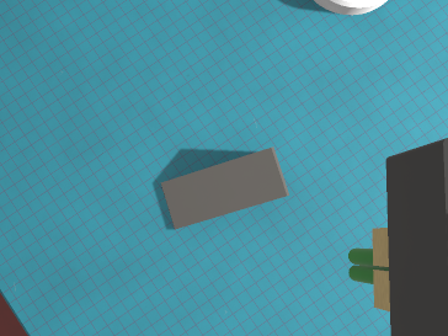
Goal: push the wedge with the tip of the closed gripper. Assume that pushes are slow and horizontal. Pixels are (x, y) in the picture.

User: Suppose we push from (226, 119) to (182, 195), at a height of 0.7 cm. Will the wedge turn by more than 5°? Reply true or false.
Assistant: true
